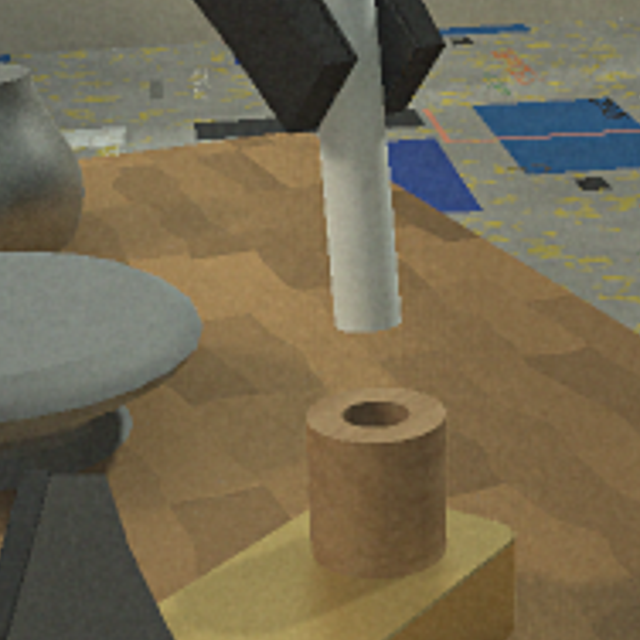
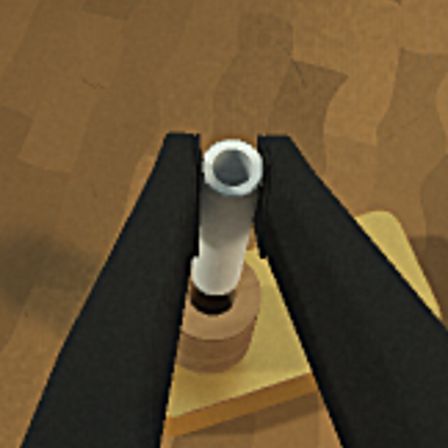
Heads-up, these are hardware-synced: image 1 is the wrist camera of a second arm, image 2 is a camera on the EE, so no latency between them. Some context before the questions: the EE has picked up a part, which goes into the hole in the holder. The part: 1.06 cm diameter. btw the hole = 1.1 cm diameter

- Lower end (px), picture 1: [368, 323]
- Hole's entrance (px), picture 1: [375, 414]
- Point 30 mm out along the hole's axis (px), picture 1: [371, 238]
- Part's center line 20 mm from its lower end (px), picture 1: [358, 201]
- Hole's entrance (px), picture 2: [212, 293]
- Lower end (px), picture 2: [215, 272]
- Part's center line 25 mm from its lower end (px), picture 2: [222, 230]
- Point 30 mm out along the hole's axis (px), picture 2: [220, 235]
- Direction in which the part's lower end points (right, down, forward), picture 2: [0.00, 0.44, 0.90]
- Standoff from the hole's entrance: 15 mm
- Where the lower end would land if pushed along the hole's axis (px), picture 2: [212, 299]
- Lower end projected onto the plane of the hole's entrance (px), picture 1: [370, 411]

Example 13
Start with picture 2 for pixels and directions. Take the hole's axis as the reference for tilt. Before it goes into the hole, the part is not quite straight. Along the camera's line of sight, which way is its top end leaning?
Toward the camera

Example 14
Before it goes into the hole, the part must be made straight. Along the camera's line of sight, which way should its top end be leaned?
Away from the camera

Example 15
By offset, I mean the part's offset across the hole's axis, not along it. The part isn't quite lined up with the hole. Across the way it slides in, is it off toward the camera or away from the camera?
toward

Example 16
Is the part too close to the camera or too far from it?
Too close

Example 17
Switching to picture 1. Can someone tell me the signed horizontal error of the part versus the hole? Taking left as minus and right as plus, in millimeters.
-1 mm

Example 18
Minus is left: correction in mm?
1 mm
